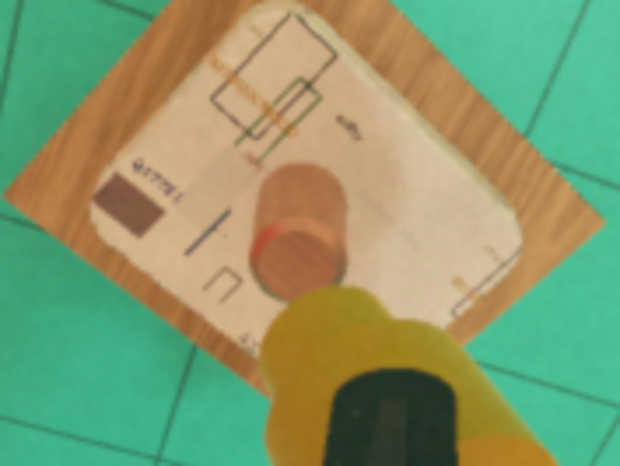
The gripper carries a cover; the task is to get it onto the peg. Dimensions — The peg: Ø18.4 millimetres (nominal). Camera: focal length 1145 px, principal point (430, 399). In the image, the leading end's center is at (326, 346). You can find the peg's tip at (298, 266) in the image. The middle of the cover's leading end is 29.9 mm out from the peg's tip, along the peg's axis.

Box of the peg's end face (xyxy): [259, 231, 336, 301]
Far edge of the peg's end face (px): (297, 301)
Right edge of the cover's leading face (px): (392, 334)
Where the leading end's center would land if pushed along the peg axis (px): (327, 264)
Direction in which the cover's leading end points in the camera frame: [-0.43, -0.57, 0.70]
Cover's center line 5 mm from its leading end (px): (337, 363)

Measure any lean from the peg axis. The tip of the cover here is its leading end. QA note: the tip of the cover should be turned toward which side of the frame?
Right

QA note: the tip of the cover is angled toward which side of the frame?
Left
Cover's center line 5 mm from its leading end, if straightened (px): (326, 362)
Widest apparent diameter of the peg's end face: 78 px
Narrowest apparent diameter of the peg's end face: 69 px
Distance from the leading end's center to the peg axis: 6 mm
